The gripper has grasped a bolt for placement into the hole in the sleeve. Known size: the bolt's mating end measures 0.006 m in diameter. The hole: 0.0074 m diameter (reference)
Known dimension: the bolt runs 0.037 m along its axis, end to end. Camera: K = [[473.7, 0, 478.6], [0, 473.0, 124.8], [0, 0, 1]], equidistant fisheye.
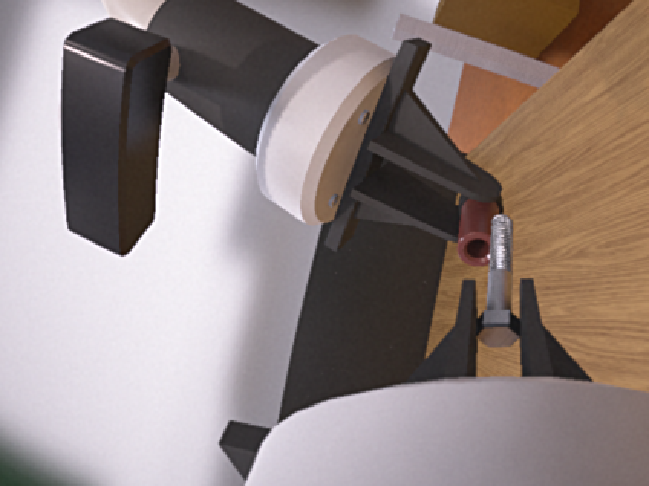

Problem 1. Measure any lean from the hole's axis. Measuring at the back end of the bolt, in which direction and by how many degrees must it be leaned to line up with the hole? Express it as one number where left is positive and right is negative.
-2°
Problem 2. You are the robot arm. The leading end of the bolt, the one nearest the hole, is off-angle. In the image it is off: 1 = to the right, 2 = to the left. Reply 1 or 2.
1
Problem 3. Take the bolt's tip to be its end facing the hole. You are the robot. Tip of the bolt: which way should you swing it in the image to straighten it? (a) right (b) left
b
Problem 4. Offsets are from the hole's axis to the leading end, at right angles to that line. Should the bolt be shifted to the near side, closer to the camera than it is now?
No
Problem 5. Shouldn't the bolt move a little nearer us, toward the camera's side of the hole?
No
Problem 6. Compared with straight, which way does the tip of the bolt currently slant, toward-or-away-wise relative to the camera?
Toward the camera
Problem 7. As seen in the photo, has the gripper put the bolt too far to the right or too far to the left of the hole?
It has put it too far to the right.
